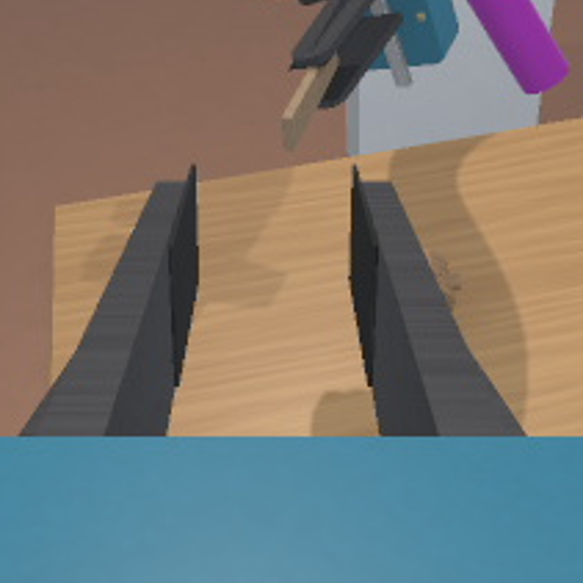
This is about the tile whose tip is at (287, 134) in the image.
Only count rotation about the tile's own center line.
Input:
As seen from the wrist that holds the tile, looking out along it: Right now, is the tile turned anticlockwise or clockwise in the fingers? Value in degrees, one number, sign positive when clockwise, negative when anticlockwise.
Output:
-17

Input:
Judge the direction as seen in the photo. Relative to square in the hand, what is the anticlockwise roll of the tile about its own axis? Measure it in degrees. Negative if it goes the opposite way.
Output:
-17
